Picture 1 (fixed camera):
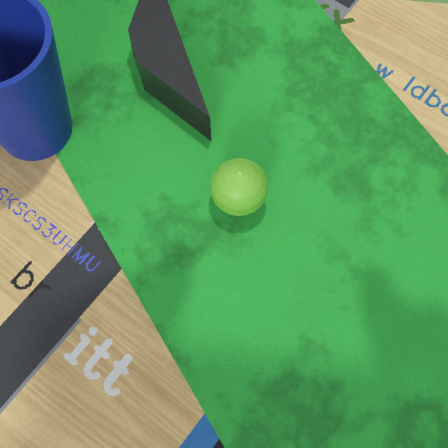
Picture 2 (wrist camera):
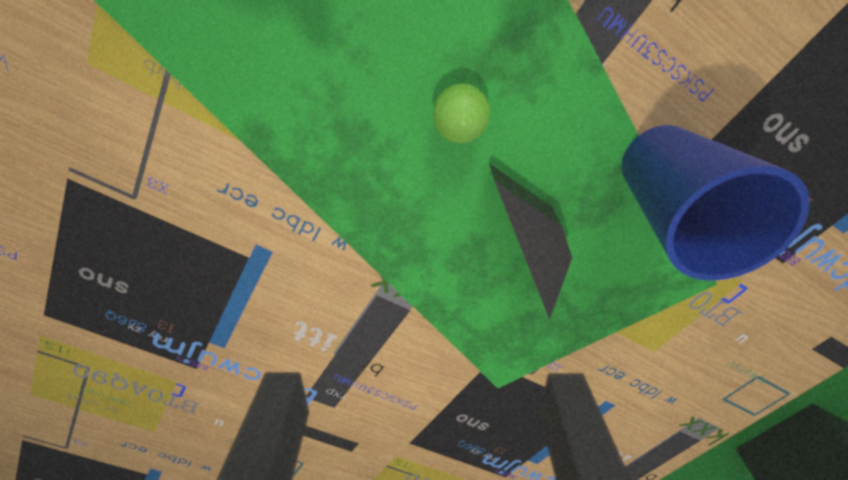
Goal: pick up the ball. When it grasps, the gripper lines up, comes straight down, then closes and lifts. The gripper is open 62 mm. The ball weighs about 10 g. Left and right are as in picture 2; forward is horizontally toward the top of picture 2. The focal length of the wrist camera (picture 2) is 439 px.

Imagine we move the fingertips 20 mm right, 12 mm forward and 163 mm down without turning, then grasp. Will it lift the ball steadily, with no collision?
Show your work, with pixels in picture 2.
Open fingertips: (404, 135) and (515, 135)
Their height above the table: 29 mm
Way in: clear.
The fingers overlap it by 3 mm from their tips.
They meet a corner or a slope.
That's too steep for friction to hold.
Answer: No.
